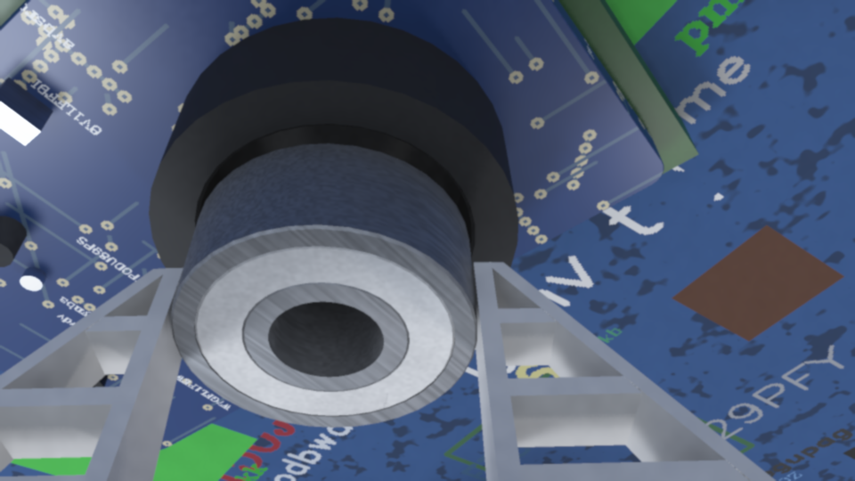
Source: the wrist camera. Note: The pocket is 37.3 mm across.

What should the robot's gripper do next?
It's lined up and straight, so slide it straight in.
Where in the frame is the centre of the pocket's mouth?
(337, 241)
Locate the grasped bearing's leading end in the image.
(334, 255)
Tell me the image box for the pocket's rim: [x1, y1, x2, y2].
[199, 127, 471, 330]
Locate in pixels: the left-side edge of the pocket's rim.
(198, 228)
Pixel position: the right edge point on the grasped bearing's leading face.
(467, 267)
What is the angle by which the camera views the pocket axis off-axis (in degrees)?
42 deg
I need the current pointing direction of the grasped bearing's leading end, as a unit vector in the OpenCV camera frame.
[-0.02, -0.67, 0.74]
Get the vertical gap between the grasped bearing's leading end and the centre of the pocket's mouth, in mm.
3 mm
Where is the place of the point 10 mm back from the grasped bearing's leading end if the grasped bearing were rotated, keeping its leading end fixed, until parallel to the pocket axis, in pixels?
(329, 310)
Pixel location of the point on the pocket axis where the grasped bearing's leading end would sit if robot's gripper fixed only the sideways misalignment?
(335, 255)
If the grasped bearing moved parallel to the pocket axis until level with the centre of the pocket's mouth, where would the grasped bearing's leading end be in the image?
(336, 240)
